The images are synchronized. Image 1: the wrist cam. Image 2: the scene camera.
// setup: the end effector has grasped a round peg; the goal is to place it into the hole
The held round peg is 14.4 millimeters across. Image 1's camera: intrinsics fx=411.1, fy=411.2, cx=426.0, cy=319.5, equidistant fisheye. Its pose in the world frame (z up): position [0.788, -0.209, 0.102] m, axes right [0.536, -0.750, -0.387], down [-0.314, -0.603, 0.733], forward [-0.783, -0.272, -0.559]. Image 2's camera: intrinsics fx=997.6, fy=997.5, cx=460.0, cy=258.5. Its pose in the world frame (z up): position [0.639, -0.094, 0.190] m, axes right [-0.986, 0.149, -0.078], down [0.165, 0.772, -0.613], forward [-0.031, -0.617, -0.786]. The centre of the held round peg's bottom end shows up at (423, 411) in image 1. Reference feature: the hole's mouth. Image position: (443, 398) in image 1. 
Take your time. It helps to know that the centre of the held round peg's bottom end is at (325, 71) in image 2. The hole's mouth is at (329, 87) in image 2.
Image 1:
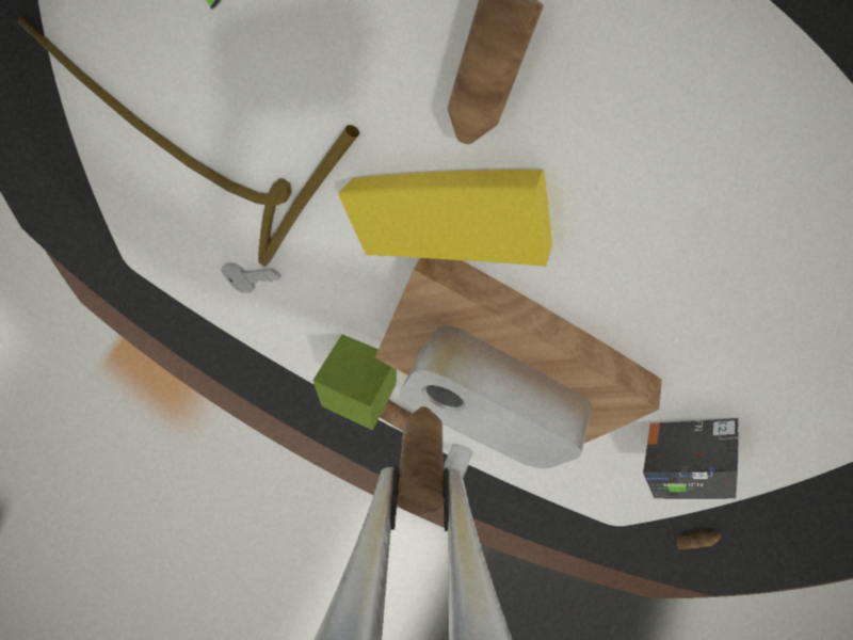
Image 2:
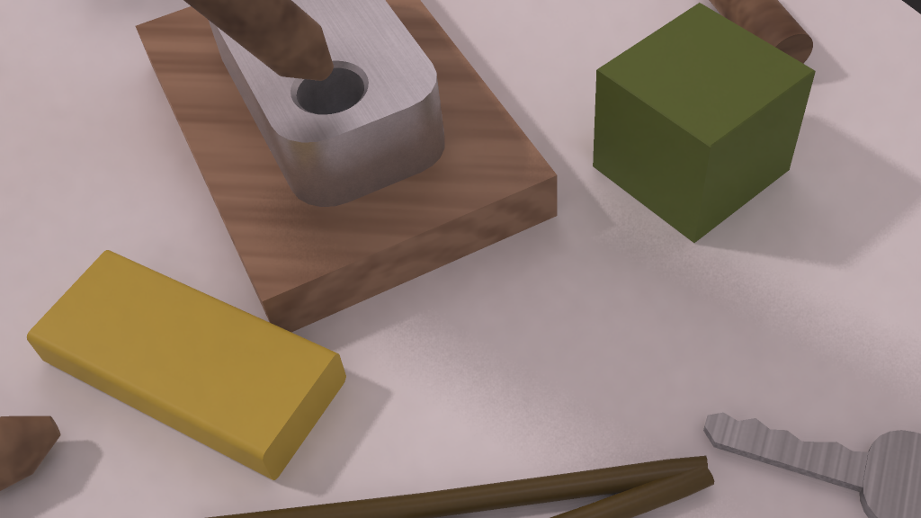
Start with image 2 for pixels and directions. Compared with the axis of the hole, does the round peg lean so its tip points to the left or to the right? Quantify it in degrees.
32° right
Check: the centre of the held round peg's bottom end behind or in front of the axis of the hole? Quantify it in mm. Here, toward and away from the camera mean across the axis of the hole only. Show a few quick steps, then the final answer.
Image 2: tip at (325, 71), hole at (329, 87)
Image 1: tip at (423, 411), hole at (443, 398)
Let g be the gap along the axis, d the offset away from image 2's camera, and s the offset to the right in image 2
s ≈ -0.1 mm
In image 2 it looks 3.5 mm out along the axis: 0.76 g + 0.65 d = 3.5
In image 1 it looks -4.8 mm across the axis (right is positive): 0.93 d - 0.37 s = -4.8
Solving: g = 9.1 mm, d = -5.2 mm
So: 5.2 mm in front
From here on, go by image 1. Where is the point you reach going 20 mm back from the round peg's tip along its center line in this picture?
(422, 448)
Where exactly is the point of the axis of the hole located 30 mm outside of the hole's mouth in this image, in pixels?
(413, 465)
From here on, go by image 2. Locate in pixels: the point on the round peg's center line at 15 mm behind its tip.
(277, 32)
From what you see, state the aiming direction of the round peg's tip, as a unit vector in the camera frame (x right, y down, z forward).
[0.60, 0.44, 0.66]
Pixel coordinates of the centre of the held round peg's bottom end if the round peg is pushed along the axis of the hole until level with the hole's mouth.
(332, 101)
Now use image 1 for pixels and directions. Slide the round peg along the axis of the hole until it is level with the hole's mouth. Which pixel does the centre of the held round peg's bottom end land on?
(433, 391)
